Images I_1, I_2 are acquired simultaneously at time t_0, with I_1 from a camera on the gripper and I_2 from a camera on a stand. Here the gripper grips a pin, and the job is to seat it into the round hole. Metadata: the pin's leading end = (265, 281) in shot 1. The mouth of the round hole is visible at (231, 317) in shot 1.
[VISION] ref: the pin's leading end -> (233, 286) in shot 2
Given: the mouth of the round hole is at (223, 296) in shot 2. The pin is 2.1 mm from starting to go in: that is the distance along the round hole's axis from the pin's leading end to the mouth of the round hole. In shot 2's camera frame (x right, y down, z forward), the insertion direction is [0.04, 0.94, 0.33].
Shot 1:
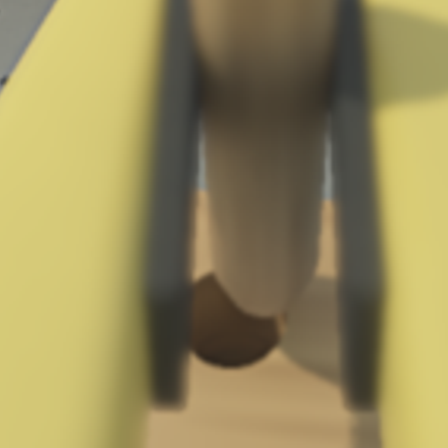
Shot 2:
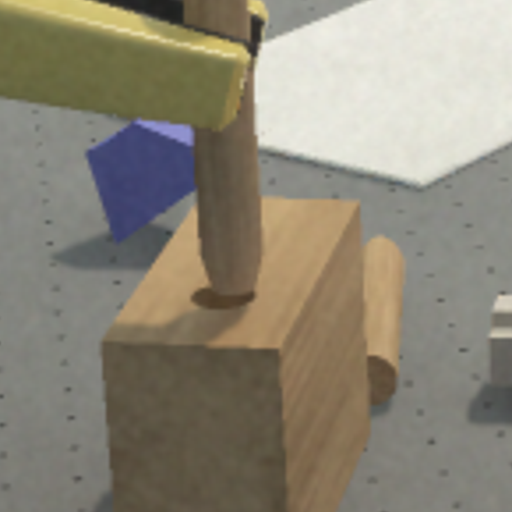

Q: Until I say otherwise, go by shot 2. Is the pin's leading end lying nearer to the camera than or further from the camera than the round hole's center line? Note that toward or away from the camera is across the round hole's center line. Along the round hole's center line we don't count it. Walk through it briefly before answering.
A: Shot 2: tip at (233, 286), round hole at (223, 296)
Shot 1: tip at (265, 281), round hole at (231, 317)
Let g be the gap along the axis, d the offset away from shot 2's camera, and s the offset to the right in shot 2
s ≈ 1.2 mm
In shot 2 it looks 1.0 mm out along the axis: 0.92 g + 0.39 d = 1.0
In shot 1 it looks 2.3 mm across the axis (right is positive): -0.99 d - 0.12 s = 2.3
Solving: g = 2.1 mm, d = -2.5 mm
Answer: nearer
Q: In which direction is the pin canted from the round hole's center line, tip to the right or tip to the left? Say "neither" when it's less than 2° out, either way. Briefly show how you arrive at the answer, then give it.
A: Tip at (233, 286)
30 mm back along its center line: (217, 25)
If it were straight, that would be at (217, 25)
The difference has a component of 0.0 px to the right
At about 9.4 px/mm, that's 0.0 / 9.4 = 0.0 mm
Its back end leans asin(0.0 / 30) = 0° that way
Answer: neither
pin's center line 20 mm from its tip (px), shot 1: (265, 124)
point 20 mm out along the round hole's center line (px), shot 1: (225, 168)
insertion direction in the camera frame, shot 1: [0.00, 0.61, 0.79]
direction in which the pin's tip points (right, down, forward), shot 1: [0.00, 0.61, 0.79]
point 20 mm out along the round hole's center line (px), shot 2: (212, 125)
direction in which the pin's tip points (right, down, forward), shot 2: [0.04, 0.94, 0.33]
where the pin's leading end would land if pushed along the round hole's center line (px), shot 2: (234, 304)
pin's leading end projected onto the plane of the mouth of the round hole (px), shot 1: (265, 295)
